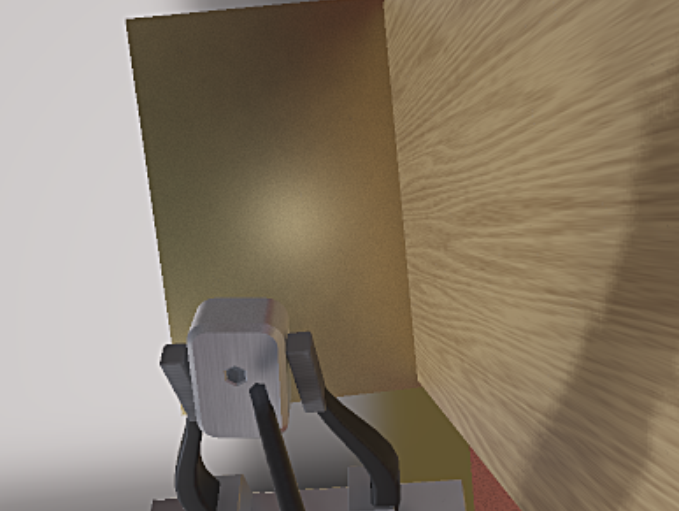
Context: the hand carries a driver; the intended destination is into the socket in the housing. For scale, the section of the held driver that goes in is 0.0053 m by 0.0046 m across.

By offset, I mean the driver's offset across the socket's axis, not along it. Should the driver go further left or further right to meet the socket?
left
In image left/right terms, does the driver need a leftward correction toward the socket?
Yes
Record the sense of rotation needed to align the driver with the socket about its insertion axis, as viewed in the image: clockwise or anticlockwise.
clockwise
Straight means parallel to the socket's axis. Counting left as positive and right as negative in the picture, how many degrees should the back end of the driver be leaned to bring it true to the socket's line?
15°
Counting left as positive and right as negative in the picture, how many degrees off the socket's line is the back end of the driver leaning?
-15°
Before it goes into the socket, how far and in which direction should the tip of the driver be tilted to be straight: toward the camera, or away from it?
4° toward the camera
